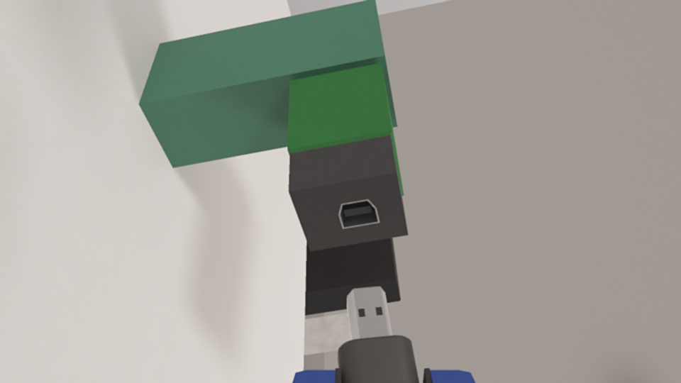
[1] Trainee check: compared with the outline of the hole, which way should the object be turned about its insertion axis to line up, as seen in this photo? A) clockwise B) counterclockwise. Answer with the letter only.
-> B

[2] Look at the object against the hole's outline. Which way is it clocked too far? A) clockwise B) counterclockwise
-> A

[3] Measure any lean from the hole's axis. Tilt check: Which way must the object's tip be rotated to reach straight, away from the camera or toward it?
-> The tip must be rotated 9° away from the camera.

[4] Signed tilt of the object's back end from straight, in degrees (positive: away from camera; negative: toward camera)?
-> +9°

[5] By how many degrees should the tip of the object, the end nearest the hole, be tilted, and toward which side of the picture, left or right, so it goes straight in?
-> 3° to the right

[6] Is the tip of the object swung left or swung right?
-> It's swung left.

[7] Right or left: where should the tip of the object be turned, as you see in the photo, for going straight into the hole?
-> right

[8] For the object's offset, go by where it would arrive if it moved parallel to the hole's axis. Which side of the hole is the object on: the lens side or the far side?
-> the far side
